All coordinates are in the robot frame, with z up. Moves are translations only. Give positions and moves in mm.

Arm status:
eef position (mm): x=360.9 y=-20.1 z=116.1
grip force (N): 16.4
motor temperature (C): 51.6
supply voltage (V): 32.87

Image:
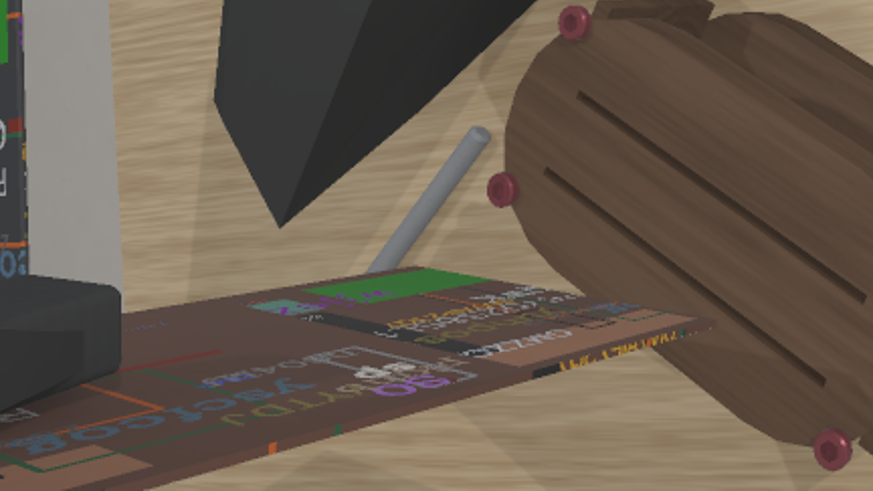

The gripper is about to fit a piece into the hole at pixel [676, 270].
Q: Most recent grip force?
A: 16.4 N
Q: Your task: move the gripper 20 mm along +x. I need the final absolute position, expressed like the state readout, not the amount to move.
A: x=380.9 y=-20.1 z=116.1
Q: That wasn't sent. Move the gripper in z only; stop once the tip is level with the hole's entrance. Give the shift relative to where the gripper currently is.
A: x=0.0 y=0.0 z=-17.2
